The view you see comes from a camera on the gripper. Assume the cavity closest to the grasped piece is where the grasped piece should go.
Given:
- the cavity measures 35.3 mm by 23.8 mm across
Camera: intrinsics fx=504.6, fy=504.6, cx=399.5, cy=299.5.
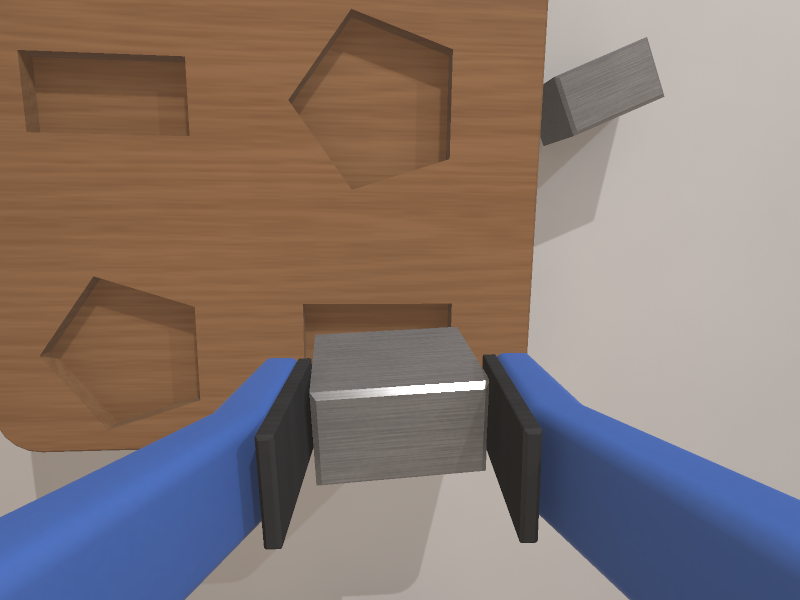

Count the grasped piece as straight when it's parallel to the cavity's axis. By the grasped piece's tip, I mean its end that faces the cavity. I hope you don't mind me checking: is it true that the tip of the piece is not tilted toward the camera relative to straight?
No
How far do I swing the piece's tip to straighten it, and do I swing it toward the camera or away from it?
8°, away from the camera
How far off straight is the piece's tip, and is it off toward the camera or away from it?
8°, toward the camera
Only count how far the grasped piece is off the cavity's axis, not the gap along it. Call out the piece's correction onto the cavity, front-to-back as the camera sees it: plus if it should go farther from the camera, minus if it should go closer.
+1 mm
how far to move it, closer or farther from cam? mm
farther, 1 mm
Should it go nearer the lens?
No
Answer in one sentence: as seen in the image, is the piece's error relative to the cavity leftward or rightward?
Its error is rightward.
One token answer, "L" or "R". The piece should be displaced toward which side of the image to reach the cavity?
L
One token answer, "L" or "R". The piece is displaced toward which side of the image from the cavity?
R
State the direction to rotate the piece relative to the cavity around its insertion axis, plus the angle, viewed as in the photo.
clockwise, 2°
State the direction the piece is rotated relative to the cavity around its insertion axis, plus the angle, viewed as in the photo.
counterclockwise, 2°
